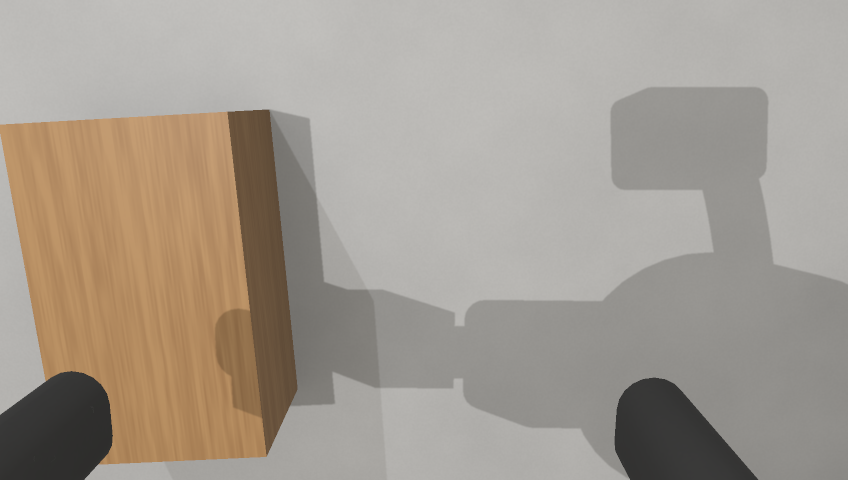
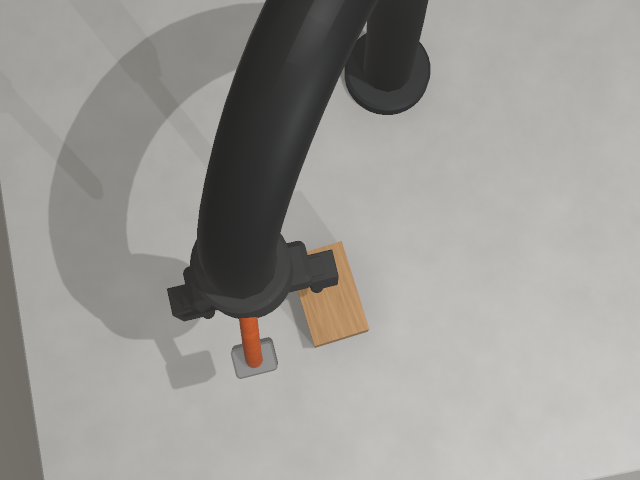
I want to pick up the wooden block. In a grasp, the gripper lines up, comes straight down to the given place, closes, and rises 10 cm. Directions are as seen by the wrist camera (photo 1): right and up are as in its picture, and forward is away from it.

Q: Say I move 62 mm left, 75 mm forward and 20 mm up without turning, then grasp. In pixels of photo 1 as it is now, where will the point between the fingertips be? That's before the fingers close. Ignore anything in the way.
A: (176, 282)

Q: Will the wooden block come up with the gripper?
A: Yes.
